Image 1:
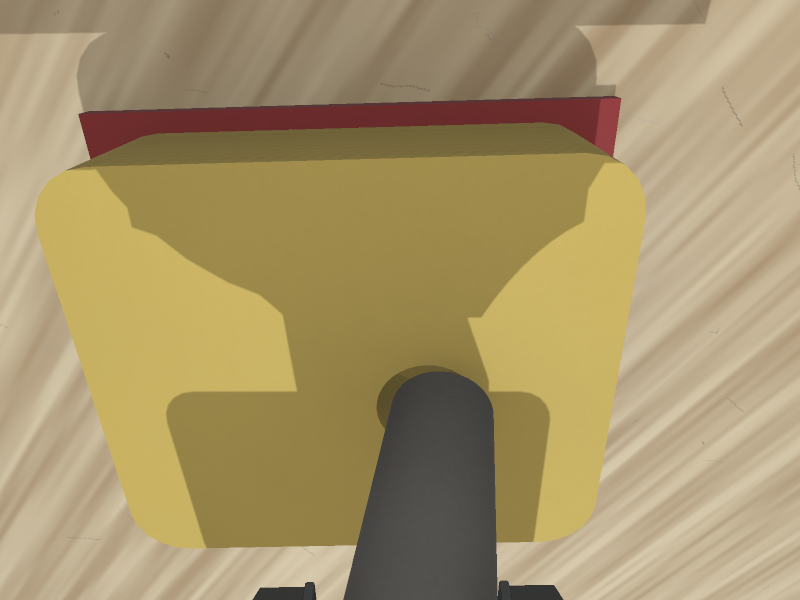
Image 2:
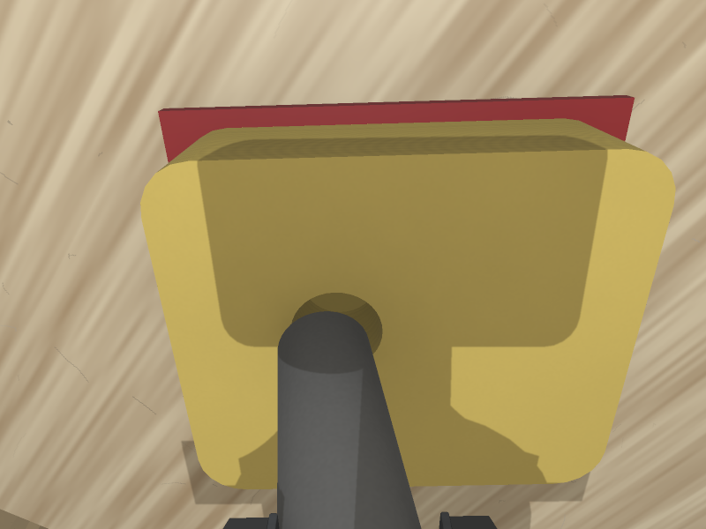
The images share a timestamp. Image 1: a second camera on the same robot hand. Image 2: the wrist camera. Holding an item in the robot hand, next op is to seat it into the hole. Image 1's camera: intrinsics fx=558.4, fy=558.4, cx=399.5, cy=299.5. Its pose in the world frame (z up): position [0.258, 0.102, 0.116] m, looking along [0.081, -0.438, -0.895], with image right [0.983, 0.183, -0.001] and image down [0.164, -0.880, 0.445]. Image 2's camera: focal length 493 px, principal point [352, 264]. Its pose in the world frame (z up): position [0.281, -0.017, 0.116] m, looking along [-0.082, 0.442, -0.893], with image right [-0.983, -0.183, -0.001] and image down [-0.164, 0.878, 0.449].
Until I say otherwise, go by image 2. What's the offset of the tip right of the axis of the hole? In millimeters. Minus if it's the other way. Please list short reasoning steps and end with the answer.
Tip at [323, 349], hole at [336, 332]
Gap along the axis ≈ 3.6 mm
Pushed straight in, it lands at [324, 338]
Its miss has a component of 11.5 px left
Scale that way ≈ 4.88 px/mm
Offset = 11.5 / 4.88 = 2.4 mm
Answer: -2.4

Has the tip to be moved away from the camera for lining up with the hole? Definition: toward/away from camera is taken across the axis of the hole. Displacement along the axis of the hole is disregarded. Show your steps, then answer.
Image 2: tip at [323, 349], hole at [336, 332]
Image 1: tip at [441, 413], hole at [426, 407]
Let g be the gap along the axis, d the offset away from image 2's camera, and s the offset to the right in image 2
s ≈ -2.4 mm
In image 2 it looks 3.5 mm out along the axis: 0.57 g + 0.82 d + 0.02 s = 3.5
In image 1 it looks 1.1 mm out along the axis: 0.61 g - 0.78 d - 0.12 s = 1.1
Solving: g = 3.6 mm, d = 1.8 mm
Answer: no

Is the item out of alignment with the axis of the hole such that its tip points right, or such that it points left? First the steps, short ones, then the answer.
Tip at [323, 349]
30 mm back along its center line: [340, 472]
If it were straight, that would be at [312, 473]
The difference has a component of 27.8 px right
At about 6.88 px/mm, that's 27.8 / 6.88 = 4.0 mm
Its back end leans asin(4.0 / 30) = 8° that way, so its tip points left
Answer: left
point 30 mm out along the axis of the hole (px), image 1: [436, 542]
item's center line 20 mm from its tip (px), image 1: [432, 497]
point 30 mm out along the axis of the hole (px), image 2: [330, 446]
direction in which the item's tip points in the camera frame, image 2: [-0.13, -0.45, 0.88]
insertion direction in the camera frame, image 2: [0.00, -0.45, 0.89]
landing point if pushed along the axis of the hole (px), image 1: [440, 400]
